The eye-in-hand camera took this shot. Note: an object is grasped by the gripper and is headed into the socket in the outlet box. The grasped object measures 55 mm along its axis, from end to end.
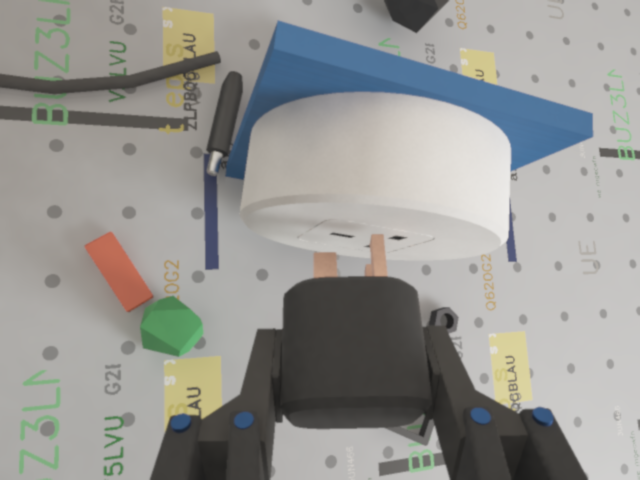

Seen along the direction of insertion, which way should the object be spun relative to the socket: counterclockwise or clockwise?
It should be spun clockwise.
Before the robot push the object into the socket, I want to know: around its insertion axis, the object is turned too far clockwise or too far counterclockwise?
Too far counterclockwise
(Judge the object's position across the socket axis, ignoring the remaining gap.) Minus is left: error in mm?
-4.8 mm
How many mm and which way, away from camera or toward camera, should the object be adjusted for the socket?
8.5 mm away from the camera.
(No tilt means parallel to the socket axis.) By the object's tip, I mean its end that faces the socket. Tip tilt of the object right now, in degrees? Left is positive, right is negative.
+8°
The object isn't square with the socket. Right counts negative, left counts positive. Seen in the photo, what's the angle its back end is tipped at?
-8°
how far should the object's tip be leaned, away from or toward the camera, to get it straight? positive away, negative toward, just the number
-18°
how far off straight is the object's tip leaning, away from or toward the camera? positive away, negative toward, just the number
+18°
